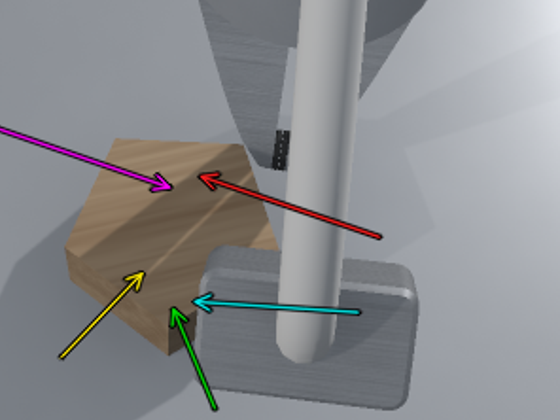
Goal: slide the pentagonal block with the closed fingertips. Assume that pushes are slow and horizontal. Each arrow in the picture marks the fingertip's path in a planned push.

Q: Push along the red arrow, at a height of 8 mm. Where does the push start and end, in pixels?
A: From [379, 237] to [201, 176]

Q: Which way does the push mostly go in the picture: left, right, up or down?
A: left

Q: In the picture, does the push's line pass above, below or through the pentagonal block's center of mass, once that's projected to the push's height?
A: Above it

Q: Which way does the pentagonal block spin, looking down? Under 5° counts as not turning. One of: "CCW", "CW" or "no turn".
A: CCW
